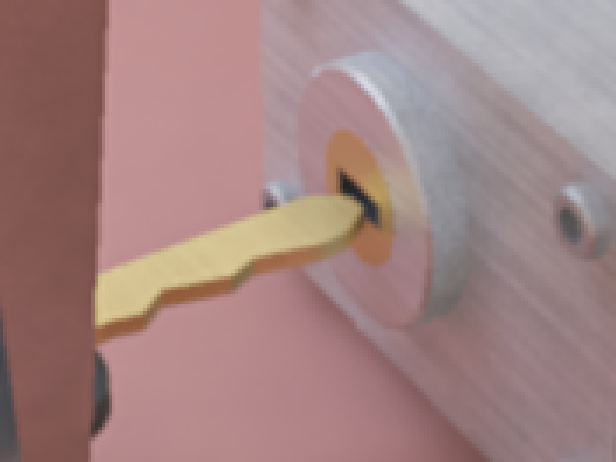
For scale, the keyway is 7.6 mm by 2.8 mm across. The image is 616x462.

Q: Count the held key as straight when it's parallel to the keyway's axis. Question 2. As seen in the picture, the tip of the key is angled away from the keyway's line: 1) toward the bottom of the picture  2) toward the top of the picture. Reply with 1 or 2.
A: 2
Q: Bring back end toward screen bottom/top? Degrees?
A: Toward screen top, 4°
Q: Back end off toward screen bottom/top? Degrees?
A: Toward screen bottom, 4°
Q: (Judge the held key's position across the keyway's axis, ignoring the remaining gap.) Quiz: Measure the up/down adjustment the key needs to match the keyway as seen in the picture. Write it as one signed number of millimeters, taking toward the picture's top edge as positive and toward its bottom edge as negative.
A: +1 mm
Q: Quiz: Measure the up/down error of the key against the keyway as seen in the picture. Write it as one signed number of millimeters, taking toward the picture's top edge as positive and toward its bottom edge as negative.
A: -1 mm
